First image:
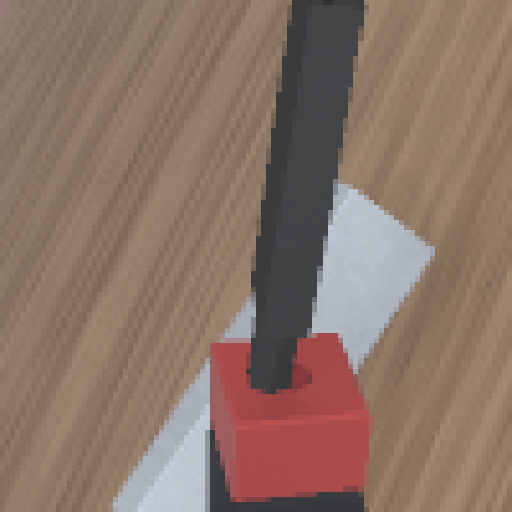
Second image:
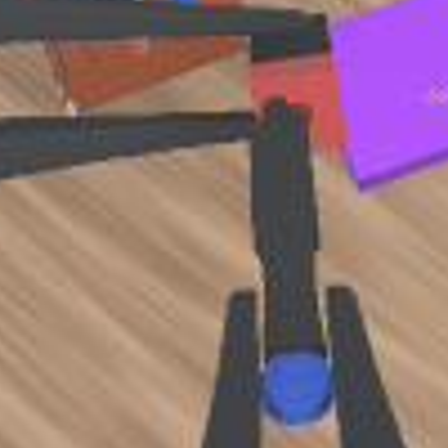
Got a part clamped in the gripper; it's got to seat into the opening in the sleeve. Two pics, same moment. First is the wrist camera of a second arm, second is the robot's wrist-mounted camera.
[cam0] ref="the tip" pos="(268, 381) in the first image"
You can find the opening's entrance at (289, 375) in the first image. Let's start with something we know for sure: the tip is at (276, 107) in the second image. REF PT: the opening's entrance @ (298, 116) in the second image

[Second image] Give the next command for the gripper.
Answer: Swing the part's rear end 5.1 degrees closer to the camera, pivoting on its tip. Turn it 4.7 degrees counterclockwise, as seen from its rear end. Shift the part 3 mm right and 2 mm farther from the camera. Then slide it straight in.
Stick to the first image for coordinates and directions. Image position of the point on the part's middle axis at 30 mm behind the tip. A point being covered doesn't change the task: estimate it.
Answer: (315, 75)
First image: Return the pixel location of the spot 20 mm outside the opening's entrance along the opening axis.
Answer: (300, 185)
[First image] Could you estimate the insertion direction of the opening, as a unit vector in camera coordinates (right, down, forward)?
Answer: [-0.03, 0.78, 0.62]
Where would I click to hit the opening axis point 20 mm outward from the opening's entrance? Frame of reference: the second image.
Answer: (303, 168)
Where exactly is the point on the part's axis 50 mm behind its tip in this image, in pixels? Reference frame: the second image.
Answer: (290, 290)
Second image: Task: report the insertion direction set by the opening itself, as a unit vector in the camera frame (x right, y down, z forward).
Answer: [0.02, -0.43, 0.90]
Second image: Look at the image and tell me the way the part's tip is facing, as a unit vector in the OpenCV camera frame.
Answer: [0.01, -0.50, 0.86]
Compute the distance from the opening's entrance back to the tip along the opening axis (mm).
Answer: 2 mm
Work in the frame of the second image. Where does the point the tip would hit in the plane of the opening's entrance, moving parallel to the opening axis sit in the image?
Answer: (276, 102)
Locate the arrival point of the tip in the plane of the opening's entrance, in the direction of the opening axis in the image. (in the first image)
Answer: (267, 398)
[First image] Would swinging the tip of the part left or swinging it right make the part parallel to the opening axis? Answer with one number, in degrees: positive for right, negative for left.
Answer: 5.0
